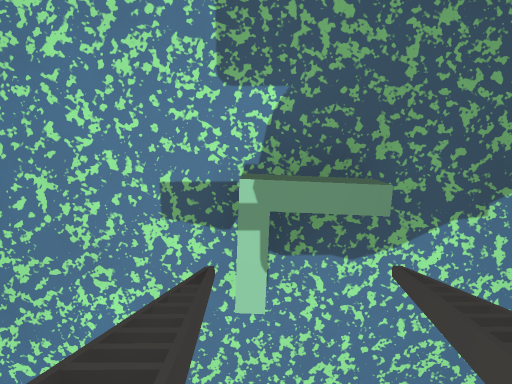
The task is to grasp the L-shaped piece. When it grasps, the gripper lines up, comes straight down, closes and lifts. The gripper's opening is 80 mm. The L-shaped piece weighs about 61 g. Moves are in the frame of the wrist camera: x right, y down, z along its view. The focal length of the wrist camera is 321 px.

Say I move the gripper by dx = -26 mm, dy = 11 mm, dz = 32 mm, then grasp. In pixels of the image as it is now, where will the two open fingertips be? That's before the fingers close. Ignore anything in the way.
(175, 276) and (320, 276)

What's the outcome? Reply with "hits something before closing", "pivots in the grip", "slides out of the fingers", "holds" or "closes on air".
holds

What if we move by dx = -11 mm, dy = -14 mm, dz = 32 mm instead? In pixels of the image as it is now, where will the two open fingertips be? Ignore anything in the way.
(202, 232) and (347, 231)

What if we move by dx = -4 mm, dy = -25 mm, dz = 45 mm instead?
(217, 210) and (352, 210)
